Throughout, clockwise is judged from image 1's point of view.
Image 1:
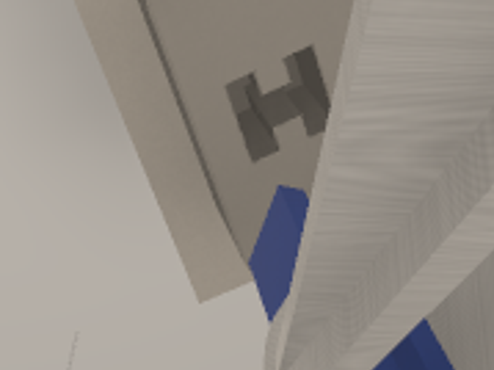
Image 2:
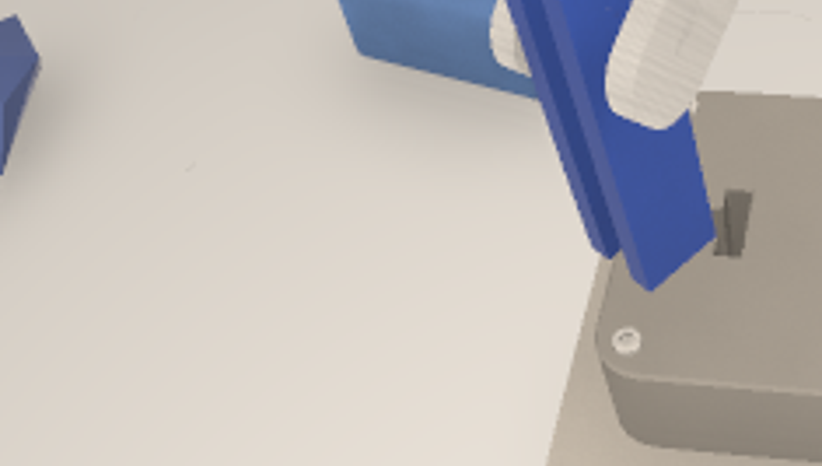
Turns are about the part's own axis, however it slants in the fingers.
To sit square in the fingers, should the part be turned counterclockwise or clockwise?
counterclockwise
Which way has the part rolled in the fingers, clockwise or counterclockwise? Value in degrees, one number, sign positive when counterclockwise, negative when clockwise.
-10
